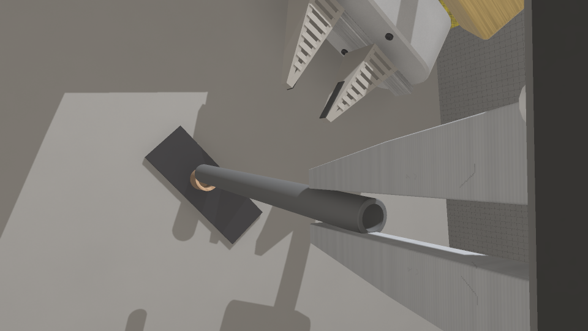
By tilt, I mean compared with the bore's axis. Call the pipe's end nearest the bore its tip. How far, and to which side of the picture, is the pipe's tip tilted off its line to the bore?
6.7° to the left
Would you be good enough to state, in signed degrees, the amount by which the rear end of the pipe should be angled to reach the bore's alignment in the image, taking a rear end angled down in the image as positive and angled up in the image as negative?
-4.8°
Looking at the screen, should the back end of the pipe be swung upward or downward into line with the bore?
upward
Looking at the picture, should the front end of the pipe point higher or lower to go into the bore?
lower
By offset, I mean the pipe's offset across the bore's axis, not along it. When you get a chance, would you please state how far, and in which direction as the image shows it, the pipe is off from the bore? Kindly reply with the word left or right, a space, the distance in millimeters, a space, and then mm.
left 10 mm
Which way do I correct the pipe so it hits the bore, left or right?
right
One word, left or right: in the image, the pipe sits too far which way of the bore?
left
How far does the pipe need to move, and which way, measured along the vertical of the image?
4 mm toward the bottom
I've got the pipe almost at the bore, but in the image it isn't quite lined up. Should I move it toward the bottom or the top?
bottom
